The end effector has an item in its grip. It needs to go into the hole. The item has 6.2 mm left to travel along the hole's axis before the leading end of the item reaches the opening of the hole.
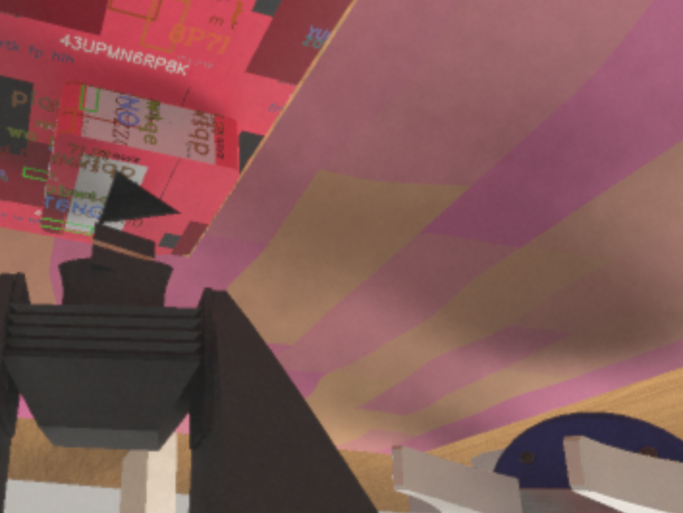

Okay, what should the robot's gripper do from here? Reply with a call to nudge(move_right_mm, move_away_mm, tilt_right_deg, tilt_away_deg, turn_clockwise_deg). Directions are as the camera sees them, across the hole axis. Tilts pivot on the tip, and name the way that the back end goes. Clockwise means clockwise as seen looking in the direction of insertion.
nudge(2.4, -4.6, 0, 0, 17)
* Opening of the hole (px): [131, 203]
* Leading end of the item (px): [117, 240]
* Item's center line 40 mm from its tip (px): [102, 427]
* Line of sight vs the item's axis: 57.0°
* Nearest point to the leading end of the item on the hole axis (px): [130, 228]
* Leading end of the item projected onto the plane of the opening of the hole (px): [119, 216]
